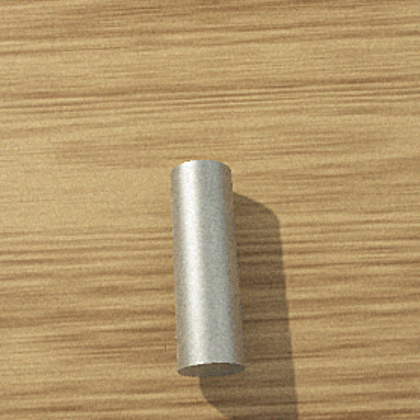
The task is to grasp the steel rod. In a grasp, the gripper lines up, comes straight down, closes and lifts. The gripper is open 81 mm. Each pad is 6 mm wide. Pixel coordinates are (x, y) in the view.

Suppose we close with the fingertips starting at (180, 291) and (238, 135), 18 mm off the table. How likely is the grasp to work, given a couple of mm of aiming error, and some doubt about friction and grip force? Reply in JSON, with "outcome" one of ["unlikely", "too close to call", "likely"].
{"outcome": "unlikely"}
